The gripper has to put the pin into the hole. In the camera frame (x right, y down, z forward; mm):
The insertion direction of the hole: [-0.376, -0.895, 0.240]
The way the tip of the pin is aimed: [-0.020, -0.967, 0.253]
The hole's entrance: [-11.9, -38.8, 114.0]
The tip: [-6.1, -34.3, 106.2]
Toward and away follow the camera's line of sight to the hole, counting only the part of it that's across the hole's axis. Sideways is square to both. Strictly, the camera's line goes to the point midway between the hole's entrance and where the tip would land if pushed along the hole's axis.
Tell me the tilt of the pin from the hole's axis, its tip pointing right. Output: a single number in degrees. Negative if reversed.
21
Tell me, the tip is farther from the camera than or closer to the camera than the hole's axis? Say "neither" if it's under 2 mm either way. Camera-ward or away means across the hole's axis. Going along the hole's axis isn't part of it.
closer
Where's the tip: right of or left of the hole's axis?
right
